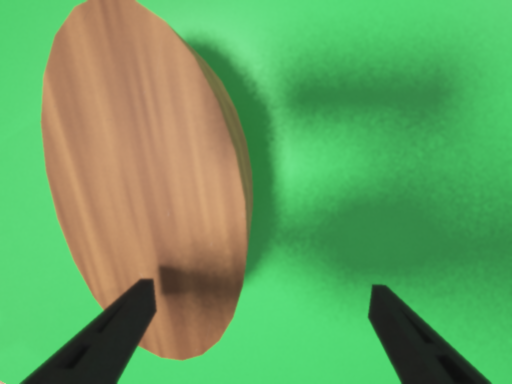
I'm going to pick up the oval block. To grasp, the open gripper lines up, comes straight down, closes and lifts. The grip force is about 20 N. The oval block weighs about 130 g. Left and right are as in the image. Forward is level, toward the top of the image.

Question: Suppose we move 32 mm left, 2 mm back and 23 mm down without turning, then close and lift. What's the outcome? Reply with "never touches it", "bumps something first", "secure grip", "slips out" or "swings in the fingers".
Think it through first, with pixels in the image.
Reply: Open fingertips: (95, 259) and (258, 263)
Their height above the table: 29 mm
Way in: clear.
The fingers overlap it by 15 mm from their tips.
Width at the pads: 51 mm
Once gripped, the pads press on it about 10° from head-on.
Weight: about 130 g
Center of mass: (173, 190), 25 mm horizontally from the middle of where it's gripped
The pads can hold that.
Answer: secure grip
